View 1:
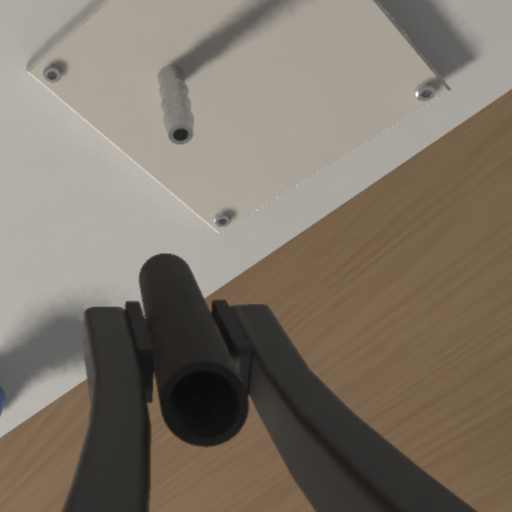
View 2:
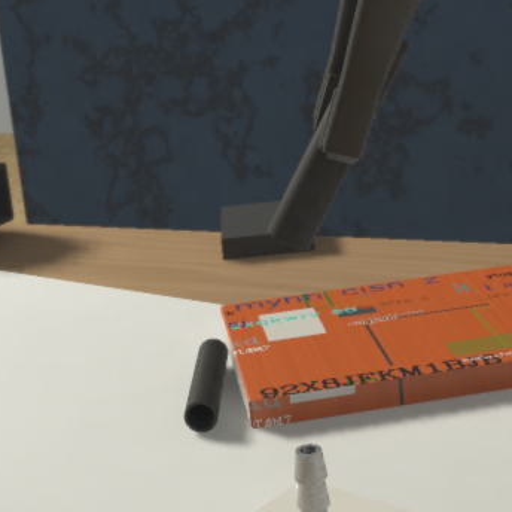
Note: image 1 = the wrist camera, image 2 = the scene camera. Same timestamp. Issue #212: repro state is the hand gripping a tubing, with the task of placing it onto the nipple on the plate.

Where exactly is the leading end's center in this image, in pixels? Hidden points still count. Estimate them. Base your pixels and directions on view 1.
[165, 279]
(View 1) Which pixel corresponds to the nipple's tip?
[180, 134]
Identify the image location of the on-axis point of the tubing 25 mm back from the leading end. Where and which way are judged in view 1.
[179, 324]
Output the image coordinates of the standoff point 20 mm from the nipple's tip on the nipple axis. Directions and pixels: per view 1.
[189, 186]
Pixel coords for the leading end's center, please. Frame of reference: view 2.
[287, 240]
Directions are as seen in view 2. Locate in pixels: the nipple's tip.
[308, 450]
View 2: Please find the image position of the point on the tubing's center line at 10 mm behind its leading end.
[306, 201]
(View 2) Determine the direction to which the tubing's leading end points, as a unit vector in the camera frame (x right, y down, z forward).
[-0.44, 0.89, 0.13]
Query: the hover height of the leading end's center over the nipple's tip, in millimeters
48.4
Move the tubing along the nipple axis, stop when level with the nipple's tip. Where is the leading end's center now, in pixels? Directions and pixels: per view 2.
[306, 435]
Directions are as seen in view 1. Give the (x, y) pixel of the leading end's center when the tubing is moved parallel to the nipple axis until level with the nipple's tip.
[150, 133]
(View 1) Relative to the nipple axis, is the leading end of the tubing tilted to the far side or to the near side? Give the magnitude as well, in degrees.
31° to the far side
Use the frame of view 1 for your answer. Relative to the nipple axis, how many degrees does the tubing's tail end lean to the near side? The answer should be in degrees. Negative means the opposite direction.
31
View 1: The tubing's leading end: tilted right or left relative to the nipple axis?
Left
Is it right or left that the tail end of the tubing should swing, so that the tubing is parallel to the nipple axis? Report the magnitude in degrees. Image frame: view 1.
4° left
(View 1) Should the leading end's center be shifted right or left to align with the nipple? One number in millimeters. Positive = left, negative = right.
-7.4
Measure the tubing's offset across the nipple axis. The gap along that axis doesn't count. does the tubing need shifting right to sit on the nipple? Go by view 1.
yes
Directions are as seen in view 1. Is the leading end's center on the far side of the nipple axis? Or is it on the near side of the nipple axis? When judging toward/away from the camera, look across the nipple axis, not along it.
Near side
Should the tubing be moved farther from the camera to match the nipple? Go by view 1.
Yes
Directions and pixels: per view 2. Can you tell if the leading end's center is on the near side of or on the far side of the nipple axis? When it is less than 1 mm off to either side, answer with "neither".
Far side
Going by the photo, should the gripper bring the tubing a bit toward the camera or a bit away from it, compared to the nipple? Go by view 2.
A bit toward the camera, 7.5 mm.
